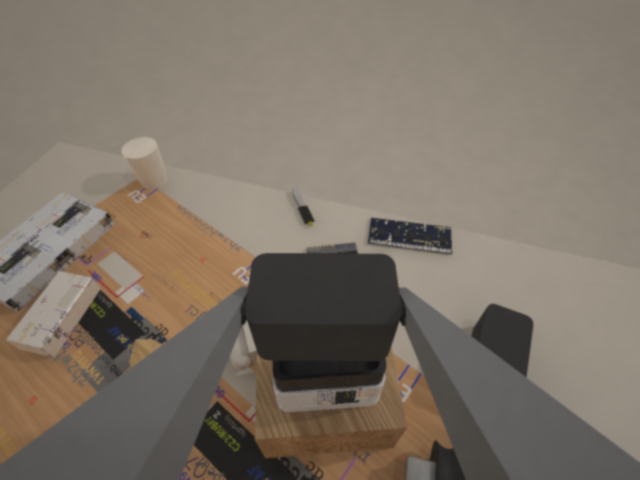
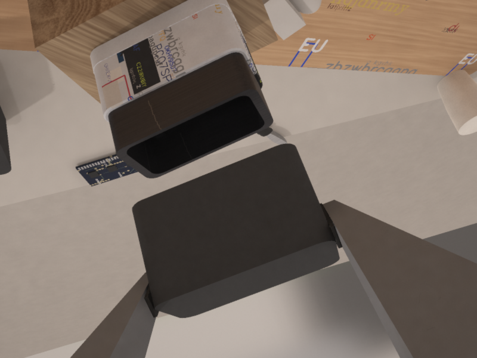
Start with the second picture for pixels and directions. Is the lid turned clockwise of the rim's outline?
Yes.

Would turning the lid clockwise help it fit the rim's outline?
No.

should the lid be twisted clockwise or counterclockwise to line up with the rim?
counterclockwise

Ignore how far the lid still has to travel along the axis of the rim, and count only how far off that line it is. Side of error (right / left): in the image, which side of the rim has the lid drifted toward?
Right

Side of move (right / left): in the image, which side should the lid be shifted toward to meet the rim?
Left

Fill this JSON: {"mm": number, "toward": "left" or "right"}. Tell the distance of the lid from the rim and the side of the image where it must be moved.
{"mm": 2, "toward": "left"}
